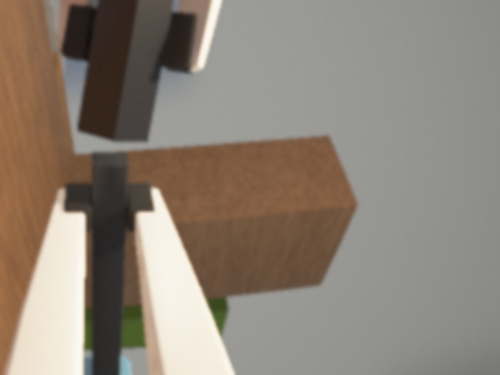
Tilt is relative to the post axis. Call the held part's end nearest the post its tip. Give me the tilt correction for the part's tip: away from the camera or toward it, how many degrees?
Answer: Away from the camera, 9°

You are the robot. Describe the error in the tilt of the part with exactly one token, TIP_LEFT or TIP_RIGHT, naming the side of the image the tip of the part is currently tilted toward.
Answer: TIP_LEFT

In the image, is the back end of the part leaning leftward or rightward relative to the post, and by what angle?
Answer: Rightward, 9°

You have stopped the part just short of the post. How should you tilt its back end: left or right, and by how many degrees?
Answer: Left, 9°
